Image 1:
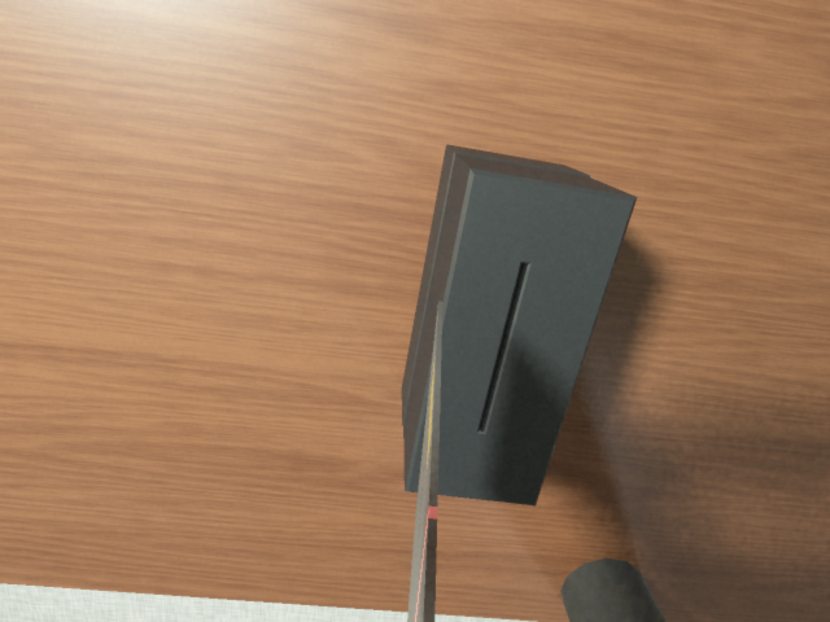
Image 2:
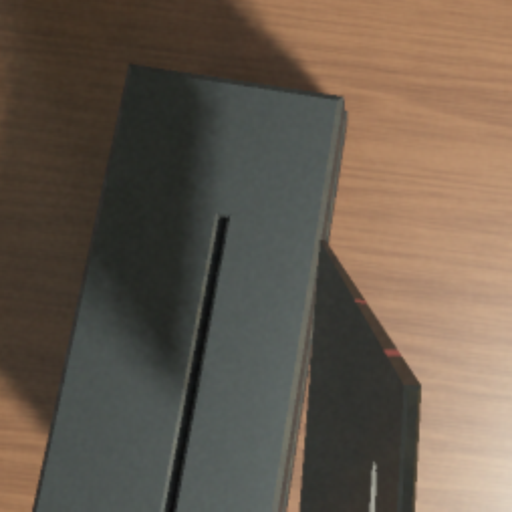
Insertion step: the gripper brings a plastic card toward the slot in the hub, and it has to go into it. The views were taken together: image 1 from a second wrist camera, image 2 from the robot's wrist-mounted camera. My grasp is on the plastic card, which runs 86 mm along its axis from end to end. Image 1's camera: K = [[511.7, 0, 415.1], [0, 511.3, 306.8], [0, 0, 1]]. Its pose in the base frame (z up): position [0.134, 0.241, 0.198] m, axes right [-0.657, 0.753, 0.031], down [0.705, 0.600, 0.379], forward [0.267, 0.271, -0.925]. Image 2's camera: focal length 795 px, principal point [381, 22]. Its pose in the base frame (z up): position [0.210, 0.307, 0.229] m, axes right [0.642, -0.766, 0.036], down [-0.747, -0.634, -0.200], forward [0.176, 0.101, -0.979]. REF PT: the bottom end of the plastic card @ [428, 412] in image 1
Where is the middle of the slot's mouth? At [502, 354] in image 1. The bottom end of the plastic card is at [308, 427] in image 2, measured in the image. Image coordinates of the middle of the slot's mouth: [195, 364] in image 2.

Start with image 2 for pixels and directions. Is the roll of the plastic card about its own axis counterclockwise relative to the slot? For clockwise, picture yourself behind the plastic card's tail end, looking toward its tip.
Yes
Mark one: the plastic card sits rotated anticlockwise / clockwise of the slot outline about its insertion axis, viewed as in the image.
anticlockwise
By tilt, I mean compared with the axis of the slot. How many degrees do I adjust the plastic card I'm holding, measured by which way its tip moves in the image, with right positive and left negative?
5.1°
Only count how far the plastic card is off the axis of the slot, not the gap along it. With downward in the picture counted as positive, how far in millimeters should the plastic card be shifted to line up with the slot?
-2 mm
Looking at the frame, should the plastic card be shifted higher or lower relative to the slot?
Higher
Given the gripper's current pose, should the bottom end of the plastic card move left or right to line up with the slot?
Left
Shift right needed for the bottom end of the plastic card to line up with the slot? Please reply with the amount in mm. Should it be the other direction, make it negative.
-23
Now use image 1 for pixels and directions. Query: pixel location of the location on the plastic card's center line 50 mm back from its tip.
[415, 617]
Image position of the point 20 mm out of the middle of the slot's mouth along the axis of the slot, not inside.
[516, 390]
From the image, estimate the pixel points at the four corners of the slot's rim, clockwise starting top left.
[521, 266], [527, 267], [484, 430], [479, 430]
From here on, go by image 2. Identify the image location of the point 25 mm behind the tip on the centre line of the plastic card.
[316, 493]
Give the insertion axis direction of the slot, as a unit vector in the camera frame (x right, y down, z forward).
[-0.04, 0.20, 0.98]
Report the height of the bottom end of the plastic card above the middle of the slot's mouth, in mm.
33 mm
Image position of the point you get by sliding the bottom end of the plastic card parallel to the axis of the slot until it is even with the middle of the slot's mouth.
[317, 375]
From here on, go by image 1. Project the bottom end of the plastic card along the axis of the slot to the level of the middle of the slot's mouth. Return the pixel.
[422, 347]
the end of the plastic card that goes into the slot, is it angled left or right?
right
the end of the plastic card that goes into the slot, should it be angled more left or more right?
left
